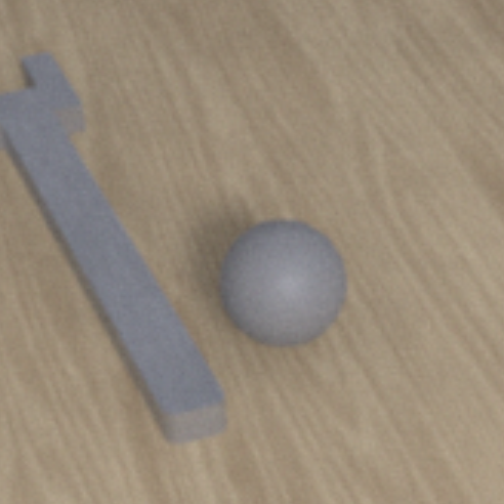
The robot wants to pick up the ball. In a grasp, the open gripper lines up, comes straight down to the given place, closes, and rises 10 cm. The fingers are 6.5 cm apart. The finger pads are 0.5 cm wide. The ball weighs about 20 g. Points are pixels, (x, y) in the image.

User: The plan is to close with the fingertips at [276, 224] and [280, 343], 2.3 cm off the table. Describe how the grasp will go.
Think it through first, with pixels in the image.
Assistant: Way in: clear.
The fingers overlap it by 1.7 cm from their tips.
Width at the pads: 3.8 cm
Once gripped, the pads press on it about 10° from head-on.
Weight: about 20 g
Center of mass: [283, 283], 0.2 cm horizontally from the middle of where it's gripped
The pads can hold that.
Answer: It's held firmly, and lifts cleanly.
